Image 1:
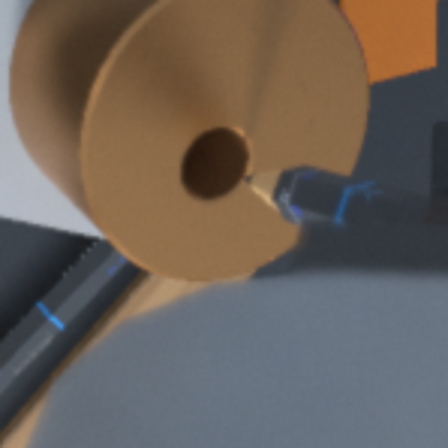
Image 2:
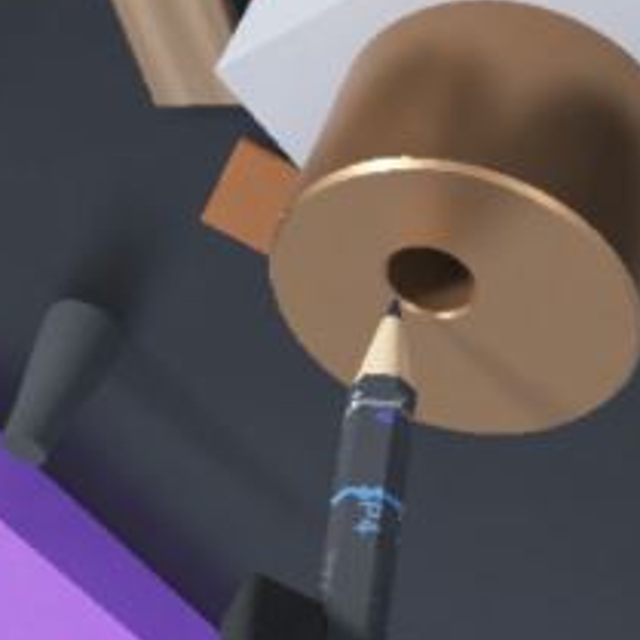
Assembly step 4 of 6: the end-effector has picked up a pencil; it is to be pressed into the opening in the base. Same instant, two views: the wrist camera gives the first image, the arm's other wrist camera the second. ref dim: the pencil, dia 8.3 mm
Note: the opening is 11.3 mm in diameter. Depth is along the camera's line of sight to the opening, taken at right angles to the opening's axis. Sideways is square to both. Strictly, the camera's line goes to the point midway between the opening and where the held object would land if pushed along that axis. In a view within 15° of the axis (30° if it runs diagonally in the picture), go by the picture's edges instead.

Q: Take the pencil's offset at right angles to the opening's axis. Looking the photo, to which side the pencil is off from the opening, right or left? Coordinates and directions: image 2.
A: Left
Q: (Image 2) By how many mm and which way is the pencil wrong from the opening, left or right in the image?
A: 3.2 mm left
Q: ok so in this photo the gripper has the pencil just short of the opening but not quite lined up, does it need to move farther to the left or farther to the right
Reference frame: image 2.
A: farther to the right
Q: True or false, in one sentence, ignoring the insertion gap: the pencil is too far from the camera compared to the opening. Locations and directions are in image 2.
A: True, it is too far from the camera.
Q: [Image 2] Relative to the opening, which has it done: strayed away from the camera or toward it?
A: away
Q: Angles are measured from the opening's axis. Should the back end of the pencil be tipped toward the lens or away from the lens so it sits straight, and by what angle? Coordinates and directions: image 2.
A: Toward the lens, 6°
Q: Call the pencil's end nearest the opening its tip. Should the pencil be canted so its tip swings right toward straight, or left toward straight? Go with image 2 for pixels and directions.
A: Right
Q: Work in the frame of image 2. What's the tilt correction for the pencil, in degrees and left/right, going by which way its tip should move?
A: 11° right
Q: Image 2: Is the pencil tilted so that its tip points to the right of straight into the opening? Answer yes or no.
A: no
